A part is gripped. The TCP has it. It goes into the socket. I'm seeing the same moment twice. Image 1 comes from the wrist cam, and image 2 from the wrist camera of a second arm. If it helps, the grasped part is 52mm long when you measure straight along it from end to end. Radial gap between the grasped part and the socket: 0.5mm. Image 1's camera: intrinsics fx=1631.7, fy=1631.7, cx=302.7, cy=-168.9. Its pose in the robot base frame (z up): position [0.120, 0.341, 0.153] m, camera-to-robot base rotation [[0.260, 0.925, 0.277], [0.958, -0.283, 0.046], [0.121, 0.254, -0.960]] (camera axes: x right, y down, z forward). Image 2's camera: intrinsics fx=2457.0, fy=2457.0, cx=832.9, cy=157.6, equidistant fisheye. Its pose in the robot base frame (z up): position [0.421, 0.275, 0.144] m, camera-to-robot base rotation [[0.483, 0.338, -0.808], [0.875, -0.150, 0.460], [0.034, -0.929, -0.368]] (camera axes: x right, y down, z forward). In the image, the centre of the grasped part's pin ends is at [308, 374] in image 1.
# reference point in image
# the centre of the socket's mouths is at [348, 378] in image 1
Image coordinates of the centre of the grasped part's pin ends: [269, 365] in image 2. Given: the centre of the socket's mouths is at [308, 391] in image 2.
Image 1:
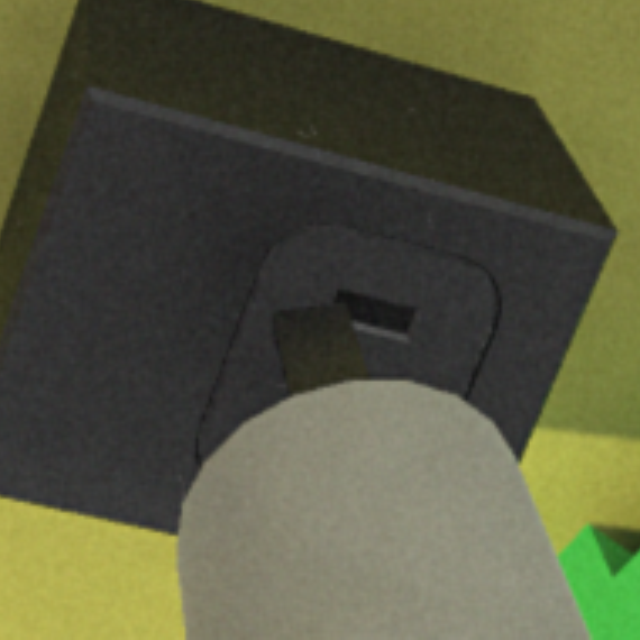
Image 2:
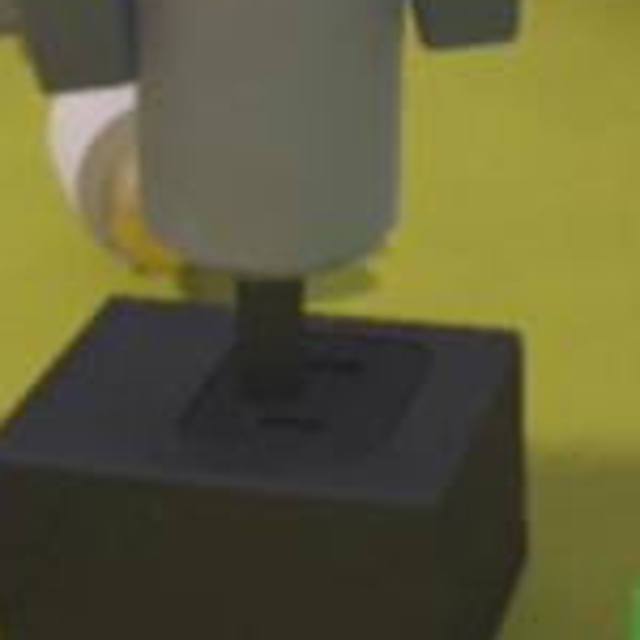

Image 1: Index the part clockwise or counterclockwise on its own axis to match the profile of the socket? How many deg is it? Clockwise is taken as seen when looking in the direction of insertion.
21.2° clockwise
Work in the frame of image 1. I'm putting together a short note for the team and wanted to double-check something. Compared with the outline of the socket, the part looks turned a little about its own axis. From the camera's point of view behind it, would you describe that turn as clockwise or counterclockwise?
Counterclockwise
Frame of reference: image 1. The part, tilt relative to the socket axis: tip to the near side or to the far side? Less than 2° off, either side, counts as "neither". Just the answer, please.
near side
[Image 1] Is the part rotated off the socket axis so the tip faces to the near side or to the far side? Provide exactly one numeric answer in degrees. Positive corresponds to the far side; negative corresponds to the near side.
-5.3
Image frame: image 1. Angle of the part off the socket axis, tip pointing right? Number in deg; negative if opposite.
-1.7
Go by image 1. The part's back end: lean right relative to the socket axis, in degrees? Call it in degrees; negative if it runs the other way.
1.7
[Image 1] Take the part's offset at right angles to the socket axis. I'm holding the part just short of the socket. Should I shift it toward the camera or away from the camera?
I should shift it away from the camera.
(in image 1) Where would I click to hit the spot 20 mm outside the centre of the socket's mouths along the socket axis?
[387, 531]
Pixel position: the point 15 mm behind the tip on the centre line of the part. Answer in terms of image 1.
[342, 501]
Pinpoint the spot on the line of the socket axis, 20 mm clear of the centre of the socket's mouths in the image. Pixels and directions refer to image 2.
[297, 211]
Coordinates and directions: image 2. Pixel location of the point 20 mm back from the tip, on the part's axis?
[268, 191]
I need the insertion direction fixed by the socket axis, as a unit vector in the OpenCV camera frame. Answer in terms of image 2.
[-0.03, 0.93, 0.37]
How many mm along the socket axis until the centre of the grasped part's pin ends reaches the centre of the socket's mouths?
2.3 mm
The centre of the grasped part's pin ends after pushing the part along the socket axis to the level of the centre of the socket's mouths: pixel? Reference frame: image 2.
[271, 384]
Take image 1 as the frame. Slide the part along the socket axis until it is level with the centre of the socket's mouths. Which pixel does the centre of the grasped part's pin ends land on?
[305, 359]
